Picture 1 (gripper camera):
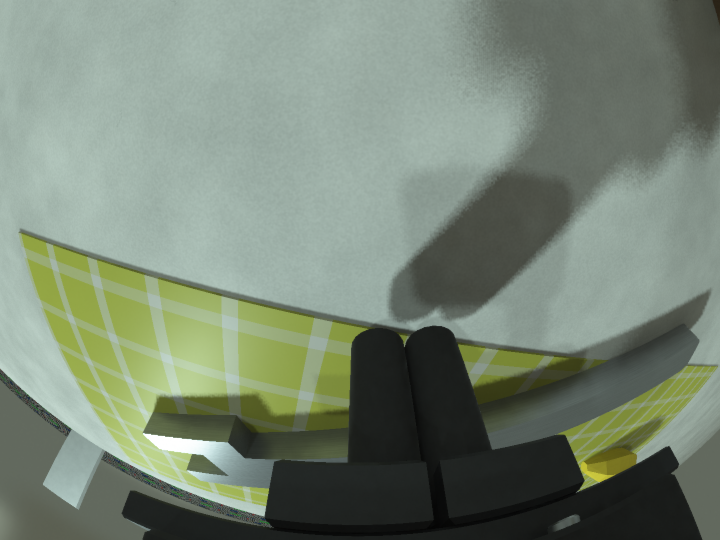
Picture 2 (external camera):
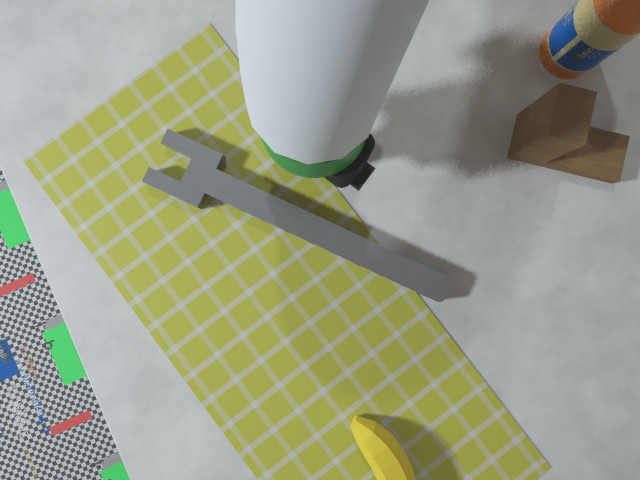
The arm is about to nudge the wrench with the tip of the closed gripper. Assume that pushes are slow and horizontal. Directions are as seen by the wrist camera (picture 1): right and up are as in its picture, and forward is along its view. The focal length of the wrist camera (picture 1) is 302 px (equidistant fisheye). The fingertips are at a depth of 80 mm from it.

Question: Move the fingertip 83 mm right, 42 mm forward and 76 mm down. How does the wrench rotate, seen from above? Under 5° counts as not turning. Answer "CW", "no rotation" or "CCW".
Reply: CW
